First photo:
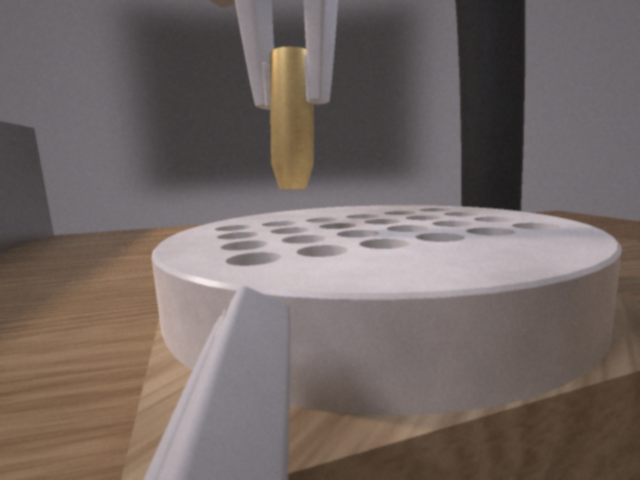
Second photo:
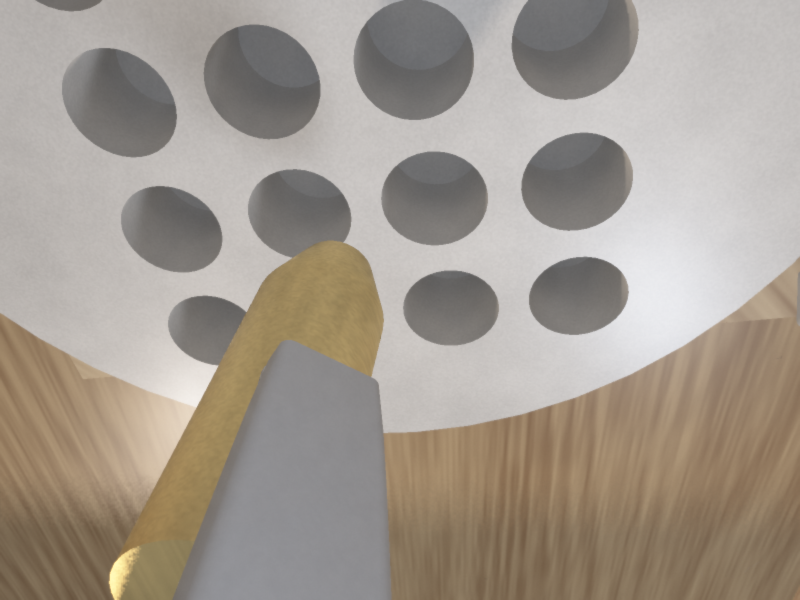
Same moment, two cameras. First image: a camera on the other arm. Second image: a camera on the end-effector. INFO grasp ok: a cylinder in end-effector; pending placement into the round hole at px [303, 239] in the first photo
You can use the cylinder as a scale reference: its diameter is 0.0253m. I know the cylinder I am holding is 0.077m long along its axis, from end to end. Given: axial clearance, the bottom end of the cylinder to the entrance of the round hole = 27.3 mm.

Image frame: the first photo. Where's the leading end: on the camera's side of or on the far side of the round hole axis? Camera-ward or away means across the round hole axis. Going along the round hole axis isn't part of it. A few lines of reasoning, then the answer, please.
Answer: The first photo: leading end at (292, 189), round hole at (303, 239)
The second photo: leading end at (335, 273), round hole at (434, 200)
Let g be the gap along the axis, d the offset away from the first photo's camera, and s the offset to the right in the first photo
s ≈ -4.8 mm
In the first photo it looks 30.6 mm out along the axis: 0.98 g + 0.19 d = 30.6
In the second photo it looks -20.6 mm across the axis (right is positive): -1.0 d + 0.1 s = -20.6
Solving: g = 27.3 mm, d = 20.1 mm
Final answer: far side

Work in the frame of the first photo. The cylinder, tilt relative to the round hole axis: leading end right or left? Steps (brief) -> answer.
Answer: Leading end at (292, 189)
50 mm back along its center line: (291, 103)
If it were straight, that would be at (287, 102)
The difference has a component of 3.9 px right
At about 1.71 px/mm, that's 3.9 / 1.71 = 2.3 mm
Its tail end leans asin(2.3 / 50) = 3° that way, so its leading end points left
Final answer: left

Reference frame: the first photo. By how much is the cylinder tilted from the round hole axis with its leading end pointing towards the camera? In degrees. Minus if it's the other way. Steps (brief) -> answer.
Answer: If it were straight, the cylinder would be seen about 87° from end-on
It's seen about 91° from end-on
Its tail end leans 91 - 87 = 4° away from the camera, so its leading end points towards the camera
Final answer: 4
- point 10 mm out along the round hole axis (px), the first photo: (302, 221)
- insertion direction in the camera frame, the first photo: [0.04, 0.98, 0.19]
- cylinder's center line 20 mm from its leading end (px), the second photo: (314, 329)
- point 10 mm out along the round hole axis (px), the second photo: (433, 222)
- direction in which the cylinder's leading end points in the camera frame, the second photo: [0.12, -0.56, 0.82]
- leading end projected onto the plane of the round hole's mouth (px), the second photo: (349, 208)
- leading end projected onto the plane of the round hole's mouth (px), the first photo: (295, 233)

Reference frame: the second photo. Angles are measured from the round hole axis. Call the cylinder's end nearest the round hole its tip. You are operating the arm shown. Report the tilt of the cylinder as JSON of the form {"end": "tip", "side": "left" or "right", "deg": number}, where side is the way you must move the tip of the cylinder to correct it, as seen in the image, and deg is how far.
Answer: {"end": "tip", "side": "left", "deg": 4}

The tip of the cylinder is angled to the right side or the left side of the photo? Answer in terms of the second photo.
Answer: It is angled to the right side.

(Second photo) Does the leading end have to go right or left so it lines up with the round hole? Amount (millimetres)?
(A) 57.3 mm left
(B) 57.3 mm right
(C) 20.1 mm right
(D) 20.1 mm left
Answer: C

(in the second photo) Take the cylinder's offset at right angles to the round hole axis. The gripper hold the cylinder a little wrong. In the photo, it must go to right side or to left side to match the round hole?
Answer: Right side
